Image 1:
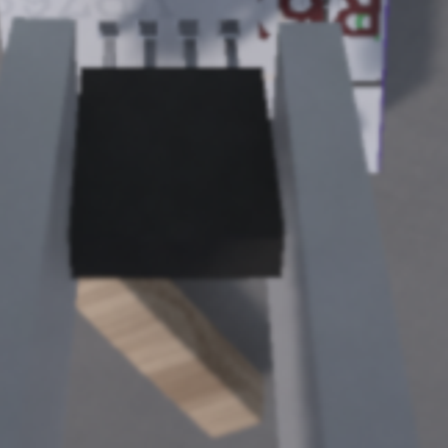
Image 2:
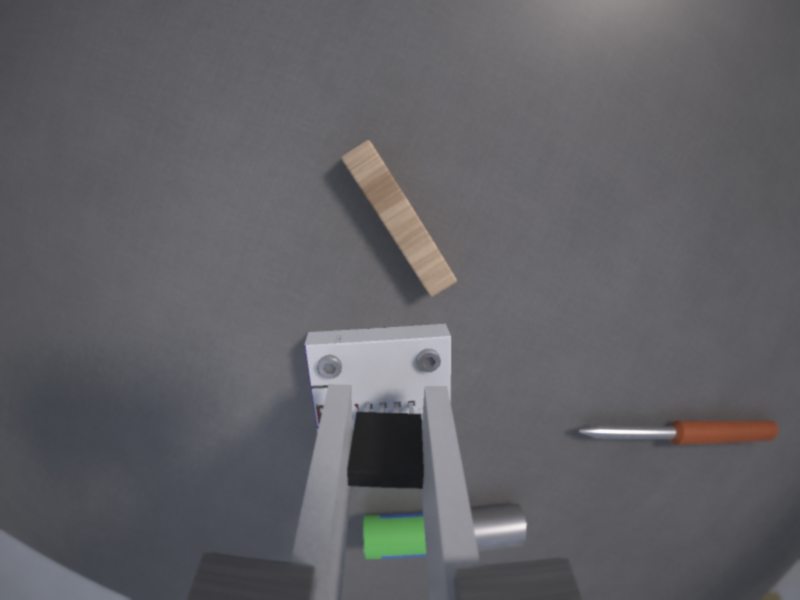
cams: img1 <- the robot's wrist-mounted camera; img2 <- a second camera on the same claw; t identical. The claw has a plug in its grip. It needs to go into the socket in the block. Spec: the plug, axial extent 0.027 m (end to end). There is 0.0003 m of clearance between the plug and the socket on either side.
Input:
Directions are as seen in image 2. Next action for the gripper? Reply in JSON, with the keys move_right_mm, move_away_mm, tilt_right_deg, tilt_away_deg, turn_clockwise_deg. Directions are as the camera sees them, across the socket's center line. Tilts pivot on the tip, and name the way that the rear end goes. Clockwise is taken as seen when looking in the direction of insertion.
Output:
{"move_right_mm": 0.1, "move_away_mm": 0.9, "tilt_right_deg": 5, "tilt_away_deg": -2, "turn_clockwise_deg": -4}

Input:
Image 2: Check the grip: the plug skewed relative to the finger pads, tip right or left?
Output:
Right

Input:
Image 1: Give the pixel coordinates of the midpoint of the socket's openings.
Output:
(168, 29)

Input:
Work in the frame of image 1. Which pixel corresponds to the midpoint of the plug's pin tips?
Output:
(170, 42)

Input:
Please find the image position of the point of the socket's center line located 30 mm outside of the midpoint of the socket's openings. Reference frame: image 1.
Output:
(140, 286)

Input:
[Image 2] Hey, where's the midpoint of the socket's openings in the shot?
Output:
(390, 405)

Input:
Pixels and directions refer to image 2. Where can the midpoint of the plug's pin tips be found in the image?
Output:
(389, 403)

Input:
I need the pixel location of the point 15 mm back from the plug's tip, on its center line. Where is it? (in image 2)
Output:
(387, 442)

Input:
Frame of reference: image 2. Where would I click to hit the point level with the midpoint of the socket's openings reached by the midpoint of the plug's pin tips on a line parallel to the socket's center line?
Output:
(389, 402)

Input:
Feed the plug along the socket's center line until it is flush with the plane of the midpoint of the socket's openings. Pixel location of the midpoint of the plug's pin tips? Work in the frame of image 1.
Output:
(170, 38)

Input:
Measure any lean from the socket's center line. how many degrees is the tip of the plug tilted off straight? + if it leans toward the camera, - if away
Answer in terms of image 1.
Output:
-3°

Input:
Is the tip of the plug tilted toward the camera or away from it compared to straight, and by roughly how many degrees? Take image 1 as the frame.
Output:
Away from the camera, 3°

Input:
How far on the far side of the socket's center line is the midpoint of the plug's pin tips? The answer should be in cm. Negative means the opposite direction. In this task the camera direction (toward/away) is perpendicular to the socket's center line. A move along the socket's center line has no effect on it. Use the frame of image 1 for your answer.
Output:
0.1

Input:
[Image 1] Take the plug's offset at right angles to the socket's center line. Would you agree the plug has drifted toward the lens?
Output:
No
